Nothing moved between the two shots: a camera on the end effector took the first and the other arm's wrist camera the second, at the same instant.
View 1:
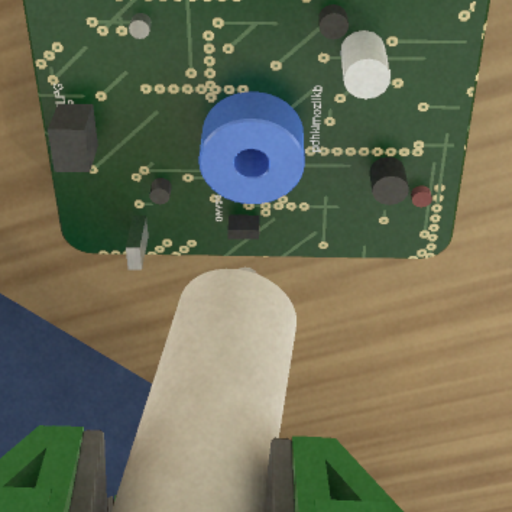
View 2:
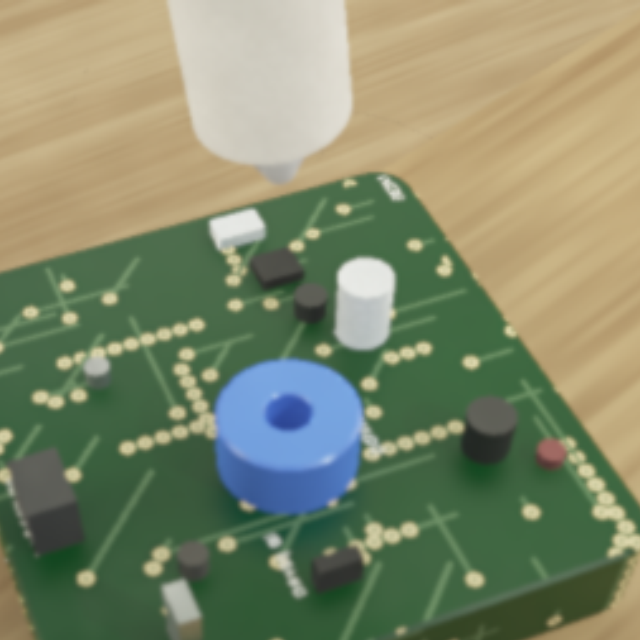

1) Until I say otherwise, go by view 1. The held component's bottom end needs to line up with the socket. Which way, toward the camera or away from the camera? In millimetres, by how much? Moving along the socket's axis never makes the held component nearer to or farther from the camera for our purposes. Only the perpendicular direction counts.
Away, 4 mm
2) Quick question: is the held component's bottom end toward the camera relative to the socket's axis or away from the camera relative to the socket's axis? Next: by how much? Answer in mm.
Toward, 4 mm
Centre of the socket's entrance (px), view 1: [251, 164]
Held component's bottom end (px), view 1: [246, 275]
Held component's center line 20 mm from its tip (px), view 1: [218, 396]
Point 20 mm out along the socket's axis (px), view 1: [247, 247]
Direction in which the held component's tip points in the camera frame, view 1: [0.16, -0.53, 0.83]
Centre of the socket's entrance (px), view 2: [288, 411]
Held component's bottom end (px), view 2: [280, 174]
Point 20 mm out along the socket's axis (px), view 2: [291, 279]
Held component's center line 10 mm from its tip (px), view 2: [268, 84]
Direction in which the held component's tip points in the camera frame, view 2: [0.14, 0.52, 0.84]
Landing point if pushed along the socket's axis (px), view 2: [277, 387]
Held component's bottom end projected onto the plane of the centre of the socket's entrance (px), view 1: [253, 144]
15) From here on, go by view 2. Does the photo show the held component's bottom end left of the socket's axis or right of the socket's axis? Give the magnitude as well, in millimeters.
Left, 1 mm
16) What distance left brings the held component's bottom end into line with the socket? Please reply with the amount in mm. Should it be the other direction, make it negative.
-1
